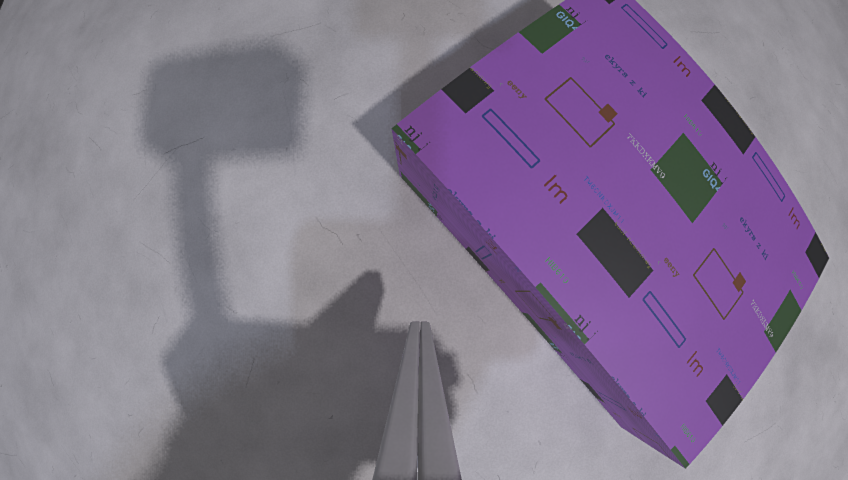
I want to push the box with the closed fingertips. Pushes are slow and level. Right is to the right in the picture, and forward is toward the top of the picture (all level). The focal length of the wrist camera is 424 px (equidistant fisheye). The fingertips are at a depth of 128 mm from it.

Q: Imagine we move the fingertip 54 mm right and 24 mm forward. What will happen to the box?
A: It slides along with almost no turn.

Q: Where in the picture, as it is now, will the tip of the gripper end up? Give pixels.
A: (586, 251)
